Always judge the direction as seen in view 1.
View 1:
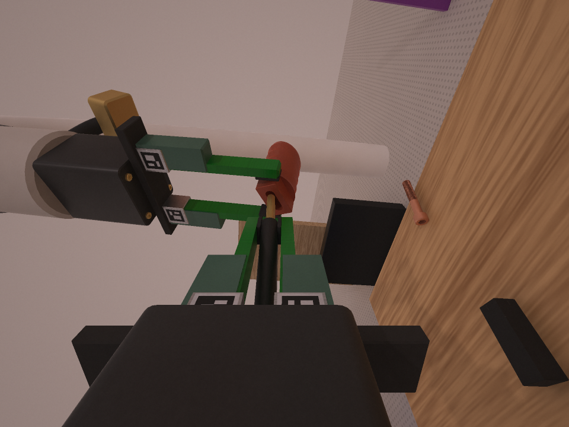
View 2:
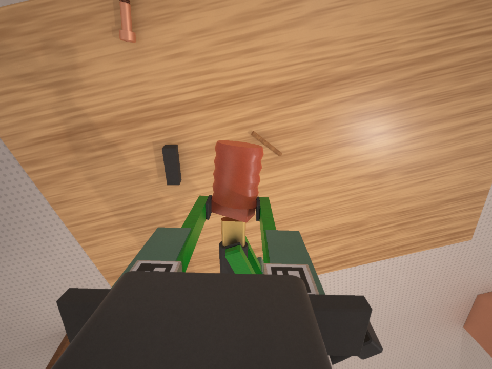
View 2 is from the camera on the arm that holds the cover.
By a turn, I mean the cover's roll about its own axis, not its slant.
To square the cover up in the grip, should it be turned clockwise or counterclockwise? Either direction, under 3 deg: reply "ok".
Clockwise
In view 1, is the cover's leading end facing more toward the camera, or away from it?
Toward
